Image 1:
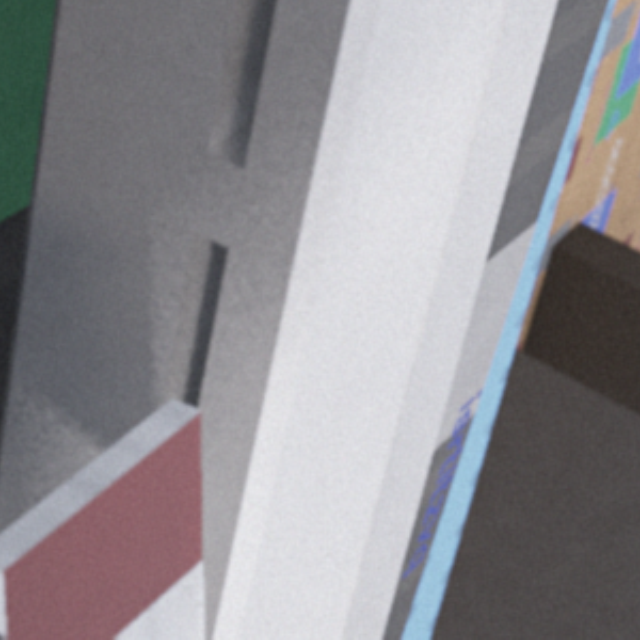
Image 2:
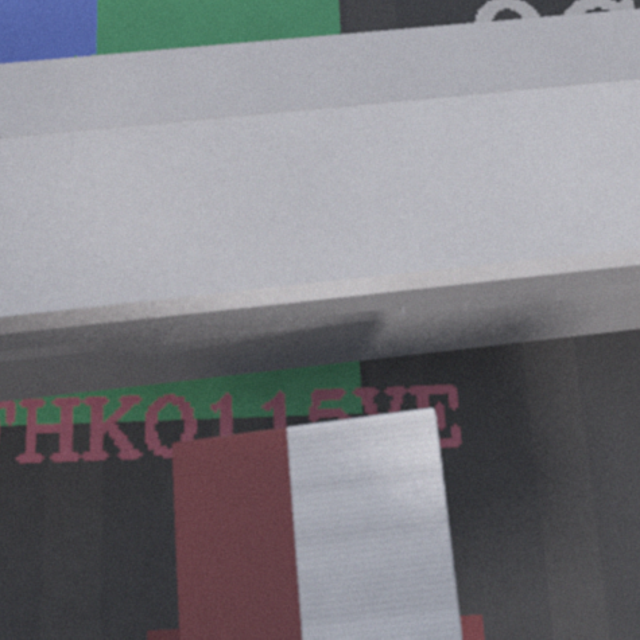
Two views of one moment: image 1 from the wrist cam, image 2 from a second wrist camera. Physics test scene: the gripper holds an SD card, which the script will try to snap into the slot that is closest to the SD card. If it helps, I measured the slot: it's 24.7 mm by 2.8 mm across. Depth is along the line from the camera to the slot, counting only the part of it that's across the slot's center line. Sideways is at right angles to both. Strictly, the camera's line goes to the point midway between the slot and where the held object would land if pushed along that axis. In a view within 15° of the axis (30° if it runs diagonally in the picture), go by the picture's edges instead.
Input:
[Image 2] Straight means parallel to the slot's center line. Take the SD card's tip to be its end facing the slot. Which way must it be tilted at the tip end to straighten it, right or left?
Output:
left
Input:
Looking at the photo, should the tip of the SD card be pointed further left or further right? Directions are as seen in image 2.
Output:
It should be pointed further left.
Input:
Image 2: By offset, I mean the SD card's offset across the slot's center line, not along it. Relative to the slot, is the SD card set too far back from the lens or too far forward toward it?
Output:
Too far forward toward the lens, 10.2 mm.
